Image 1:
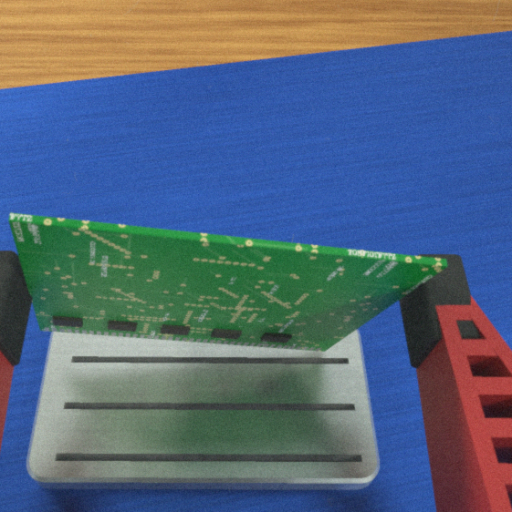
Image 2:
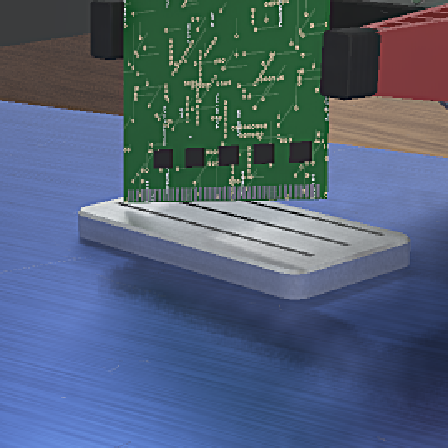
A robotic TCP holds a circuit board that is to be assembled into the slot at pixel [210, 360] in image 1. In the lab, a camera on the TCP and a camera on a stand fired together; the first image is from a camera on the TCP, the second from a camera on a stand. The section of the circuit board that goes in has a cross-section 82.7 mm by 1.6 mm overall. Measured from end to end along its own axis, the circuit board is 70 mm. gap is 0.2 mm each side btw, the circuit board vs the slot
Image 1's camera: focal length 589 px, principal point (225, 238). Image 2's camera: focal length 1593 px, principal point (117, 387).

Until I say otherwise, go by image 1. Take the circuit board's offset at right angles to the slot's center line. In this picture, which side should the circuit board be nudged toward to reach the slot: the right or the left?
It should be nudged toward the right.
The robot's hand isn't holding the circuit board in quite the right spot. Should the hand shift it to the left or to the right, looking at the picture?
It should shift it to the right.
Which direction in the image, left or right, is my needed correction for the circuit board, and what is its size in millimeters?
Right, 6 mm
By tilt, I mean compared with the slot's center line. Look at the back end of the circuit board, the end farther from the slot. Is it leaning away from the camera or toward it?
Toward it
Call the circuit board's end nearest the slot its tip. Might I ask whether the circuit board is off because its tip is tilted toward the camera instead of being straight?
No
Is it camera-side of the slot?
No.
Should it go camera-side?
Yes.
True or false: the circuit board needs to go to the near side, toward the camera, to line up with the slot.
True
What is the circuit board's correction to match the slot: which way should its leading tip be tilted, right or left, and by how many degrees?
Right, 10 degrees
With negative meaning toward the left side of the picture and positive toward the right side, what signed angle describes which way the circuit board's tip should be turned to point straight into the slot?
+10°
